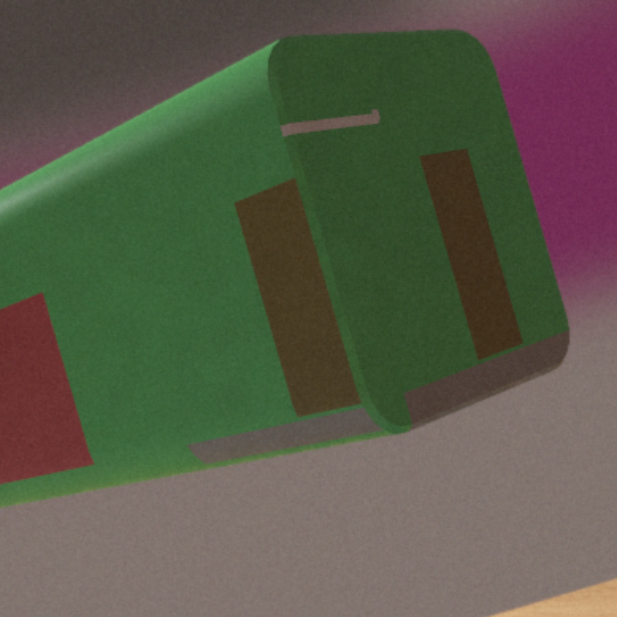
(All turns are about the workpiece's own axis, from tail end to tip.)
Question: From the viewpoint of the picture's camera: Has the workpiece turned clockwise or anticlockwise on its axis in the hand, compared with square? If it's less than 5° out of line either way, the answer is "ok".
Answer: anticlockwise
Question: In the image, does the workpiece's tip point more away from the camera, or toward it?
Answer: toward
